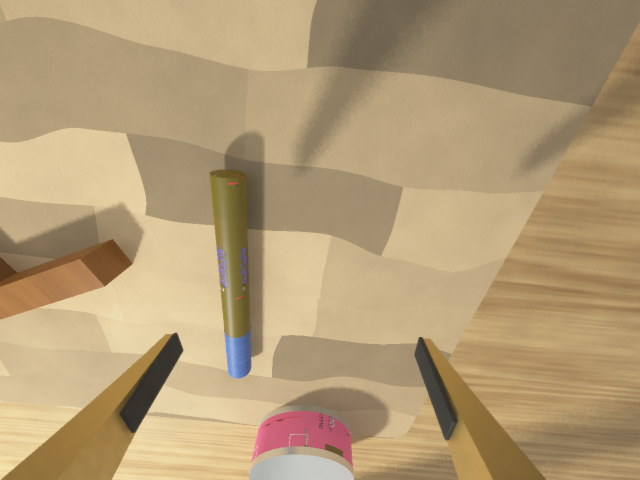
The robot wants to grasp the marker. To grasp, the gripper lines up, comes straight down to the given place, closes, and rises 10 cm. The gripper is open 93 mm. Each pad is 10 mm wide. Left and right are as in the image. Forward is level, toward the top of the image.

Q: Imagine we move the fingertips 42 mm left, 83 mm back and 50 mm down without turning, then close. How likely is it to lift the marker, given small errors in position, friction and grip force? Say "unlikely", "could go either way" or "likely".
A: likely

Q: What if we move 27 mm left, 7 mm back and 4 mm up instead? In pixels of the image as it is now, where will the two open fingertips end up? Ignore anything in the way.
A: [113, 359] and [347, 364]

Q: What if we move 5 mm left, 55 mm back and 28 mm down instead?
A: [220, 367] and [376, 370]

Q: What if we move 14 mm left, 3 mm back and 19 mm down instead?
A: [173, 312] and [372, 315]

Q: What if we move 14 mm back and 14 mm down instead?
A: [203, 337] and [401, 341]
